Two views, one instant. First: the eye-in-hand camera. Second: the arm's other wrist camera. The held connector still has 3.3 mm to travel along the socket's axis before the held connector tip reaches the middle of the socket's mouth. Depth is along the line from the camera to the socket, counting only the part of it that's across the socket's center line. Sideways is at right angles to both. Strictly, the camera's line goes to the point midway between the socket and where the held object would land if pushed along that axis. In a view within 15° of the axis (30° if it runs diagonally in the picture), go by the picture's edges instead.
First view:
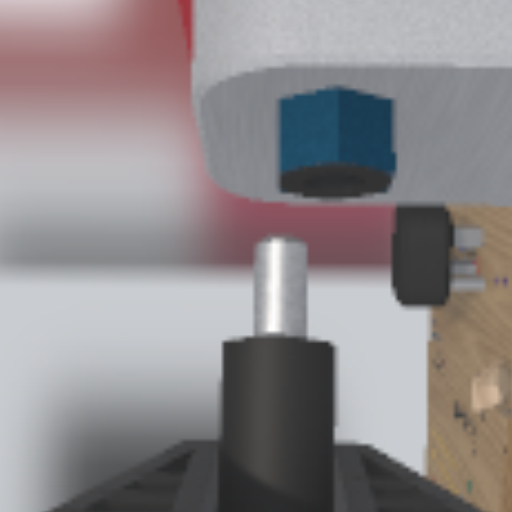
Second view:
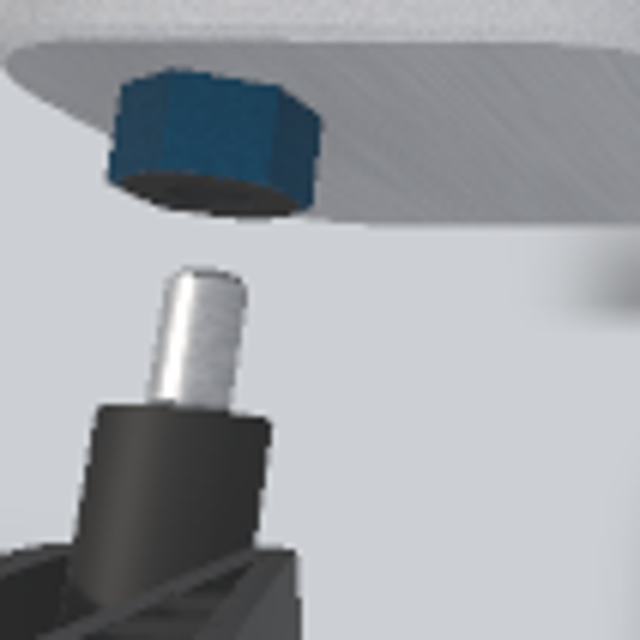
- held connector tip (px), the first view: [281, 239]
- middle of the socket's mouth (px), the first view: [334, 182]
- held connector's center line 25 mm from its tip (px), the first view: [275, 487]
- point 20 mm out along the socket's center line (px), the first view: [335, 393]
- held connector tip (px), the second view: [209, 274]
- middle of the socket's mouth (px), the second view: [211, 196]
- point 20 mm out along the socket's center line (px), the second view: [171, 480]
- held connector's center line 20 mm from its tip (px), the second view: [167, 537]
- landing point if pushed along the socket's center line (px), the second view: [215, 232]
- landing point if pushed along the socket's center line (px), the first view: [282, 208]
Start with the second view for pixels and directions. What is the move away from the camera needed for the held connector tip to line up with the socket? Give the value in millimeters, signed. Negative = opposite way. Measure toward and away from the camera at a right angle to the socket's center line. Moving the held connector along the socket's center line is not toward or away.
-10.7
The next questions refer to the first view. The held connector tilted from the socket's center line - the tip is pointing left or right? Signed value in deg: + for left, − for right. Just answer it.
-1
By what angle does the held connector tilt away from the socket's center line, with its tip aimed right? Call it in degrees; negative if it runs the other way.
1
